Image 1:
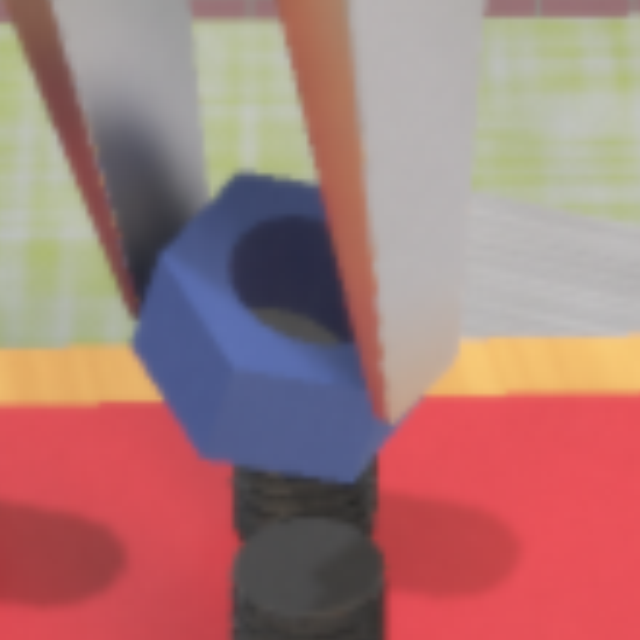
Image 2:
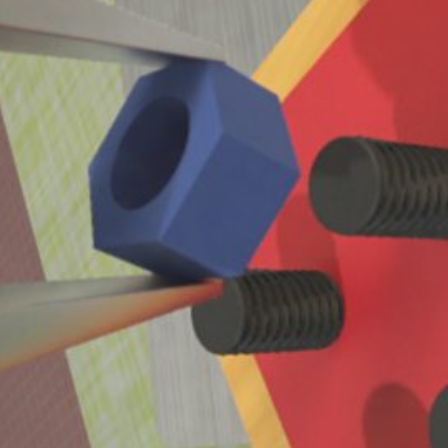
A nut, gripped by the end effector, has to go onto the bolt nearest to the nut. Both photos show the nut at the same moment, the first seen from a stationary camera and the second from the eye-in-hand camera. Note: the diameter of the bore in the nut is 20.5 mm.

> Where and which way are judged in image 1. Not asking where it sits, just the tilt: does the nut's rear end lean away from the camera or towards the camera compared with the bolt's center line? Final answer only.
Towards
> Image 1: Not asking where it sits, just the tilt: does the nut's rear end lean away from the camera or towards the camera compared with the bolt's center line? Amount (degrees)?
Towards, 11°
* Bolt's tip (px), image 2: [340, 184]
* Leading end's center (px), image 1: [277, 372]
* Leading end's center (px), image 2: [225, 189]
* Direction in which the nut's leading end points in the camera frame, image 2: [0.77, 0.38, 0.51]
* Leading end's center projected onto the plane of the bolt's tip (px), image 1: [279, 564]
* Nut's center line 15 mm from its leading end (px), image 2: [158, 156]
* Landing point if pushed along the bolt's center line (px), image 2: [348, 199]
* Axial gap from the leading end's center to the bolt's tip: 0.0300 m
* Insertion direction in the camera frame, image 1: [-0.02, 0.86, 0.51]
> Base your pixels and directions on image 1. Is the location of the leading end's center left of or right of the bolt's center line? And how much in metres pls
Left, 0.0035 m
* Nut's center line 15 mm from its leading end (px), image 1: [307, 291]
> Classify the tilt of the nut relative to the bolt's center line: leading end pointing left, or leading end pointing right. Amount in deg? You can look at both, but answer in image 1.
Left, 14°
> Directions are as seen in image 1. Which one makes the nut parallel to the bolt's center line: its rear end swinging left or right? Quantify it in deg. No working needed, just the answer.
Left, 14°
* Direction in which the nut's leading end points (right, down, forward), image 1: [-0.28, 0.73, 0.63]
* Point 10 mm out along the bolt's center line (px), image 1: [307, 501]
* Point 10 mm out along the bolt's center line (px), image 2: [302, 181]
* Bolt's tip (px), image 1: [308, 563]
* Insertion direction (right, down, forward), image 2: [0.82, 0.08, 0.56]
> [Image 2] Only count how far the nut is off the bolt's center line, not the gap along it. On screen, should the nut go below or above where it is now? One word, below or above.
above
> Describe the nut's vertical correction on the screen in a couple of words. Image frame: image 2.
Move it up
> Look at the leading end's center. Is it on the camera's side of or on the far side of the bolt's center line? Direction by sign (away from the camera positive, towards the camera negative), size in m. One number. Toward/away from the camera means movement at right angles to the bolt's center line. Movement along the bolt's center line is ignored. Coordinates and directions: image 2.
-0.0023
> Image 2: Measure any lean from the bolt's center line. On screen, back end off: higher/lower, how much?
Higher, 18°
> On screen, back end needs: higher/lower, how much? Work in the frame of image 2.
Lower, 18°
